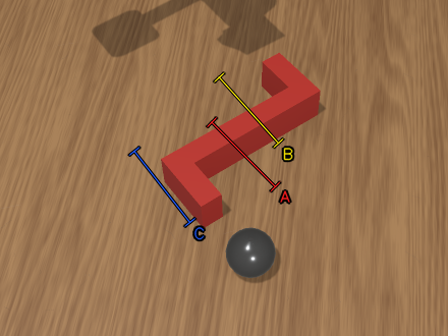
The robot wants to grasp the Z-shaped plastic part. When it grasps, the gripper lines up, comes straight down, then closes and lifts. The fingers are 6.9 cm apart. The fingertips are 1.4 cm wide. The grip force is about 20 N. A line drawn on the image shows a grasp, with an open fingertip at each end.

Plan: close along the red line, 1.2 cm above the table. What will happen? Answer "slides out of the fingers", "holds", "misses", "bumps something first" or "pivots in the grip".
holds
